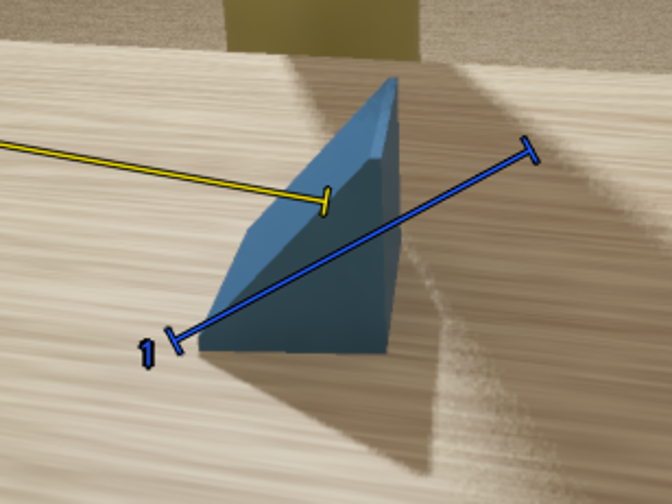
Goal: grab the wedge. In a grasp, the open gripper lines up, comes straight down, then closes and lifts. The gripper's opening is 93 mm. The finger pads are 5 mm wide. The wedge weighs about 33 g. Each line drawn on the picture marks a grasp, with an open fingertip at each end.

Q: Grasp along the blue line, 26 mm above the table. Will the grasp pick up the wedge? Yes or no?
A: No
